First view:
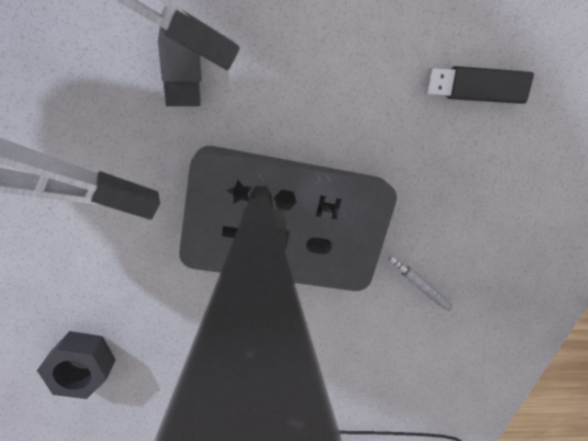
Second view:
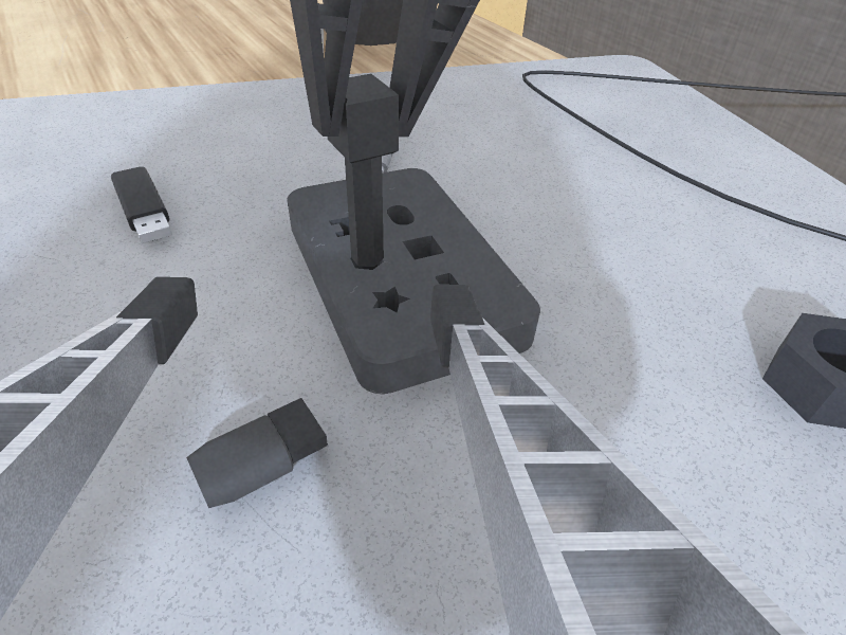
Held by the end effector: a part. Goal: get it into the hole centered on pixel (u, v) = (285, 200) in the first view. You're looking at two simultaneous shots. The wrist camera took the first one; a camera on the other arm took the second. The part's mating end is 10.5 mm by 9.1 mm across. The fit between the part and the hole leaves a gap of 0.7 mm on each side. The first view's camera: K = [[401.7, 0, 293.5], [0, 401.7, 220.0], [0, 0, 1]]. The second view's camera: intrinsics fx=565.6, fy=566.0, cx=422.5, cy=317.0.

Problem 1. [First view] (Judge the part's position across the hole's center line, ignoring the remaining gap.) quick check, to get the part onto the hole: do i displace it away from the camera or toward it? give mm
away from the camera, 7.9 mm
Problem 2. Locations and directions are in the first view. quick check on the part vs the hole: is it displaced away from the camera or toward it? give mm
toward the camera, 7.9 mm
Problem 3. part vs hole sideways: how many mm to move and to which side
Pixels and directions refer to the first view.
11.3 mm, right
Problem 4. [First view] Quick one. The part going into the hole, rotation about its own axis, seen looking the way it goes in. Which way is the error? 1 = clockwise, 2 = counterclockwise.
2
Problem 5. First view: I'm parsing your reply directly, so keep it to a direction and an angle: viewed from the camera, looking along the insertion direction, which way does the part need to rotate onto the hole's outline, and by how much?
clockwise 7°
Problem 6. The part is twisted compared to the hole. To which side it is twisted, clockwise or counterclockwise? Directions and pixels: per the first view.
Counterclockwise
